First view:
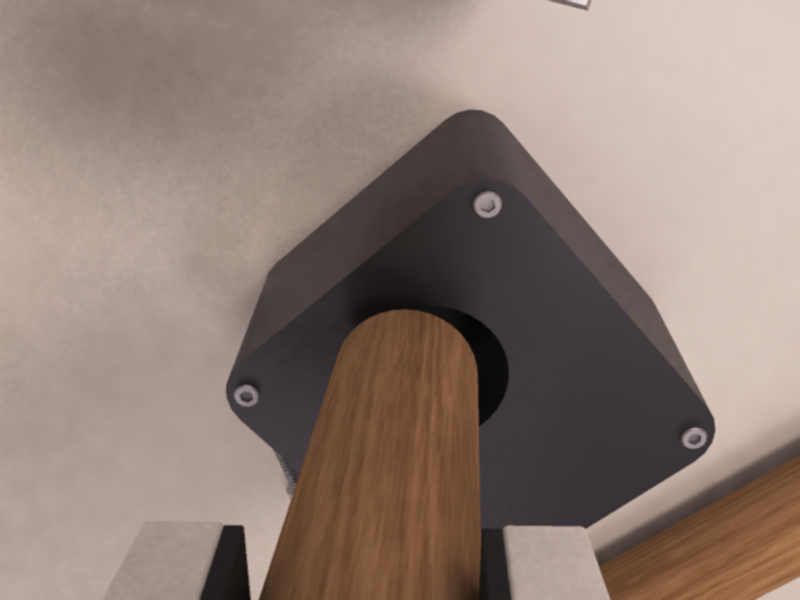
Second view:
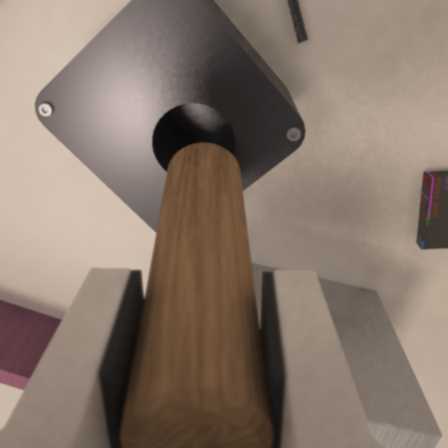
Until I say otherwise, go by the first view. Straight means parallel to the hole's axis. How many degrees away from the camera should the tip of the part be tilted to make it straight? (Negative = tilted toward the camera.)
-5°
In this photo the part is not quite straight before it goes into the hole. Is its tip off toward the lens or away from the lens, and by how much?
Away from the lens, 5°
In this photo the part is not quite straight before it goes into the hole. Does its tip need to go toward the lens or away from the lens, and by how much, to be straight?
Toward the lens, 5°
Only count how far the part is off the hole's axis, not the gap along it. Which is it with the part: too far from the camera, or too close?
Too close to the camera, 7 mm.
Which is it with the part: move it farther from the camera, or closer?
Move it farther from the camera, 7 mm.
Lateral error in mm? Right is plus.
-4 mm
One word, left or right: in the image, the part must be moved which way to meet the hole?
right
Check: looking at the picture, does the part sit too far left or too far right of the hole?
Too far left
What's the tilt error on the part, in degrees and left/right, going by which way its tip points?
3° right
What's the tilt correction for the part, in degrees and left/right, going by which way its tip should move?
3° left
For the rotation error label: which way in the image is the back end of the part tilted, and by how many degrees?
Left, 3°
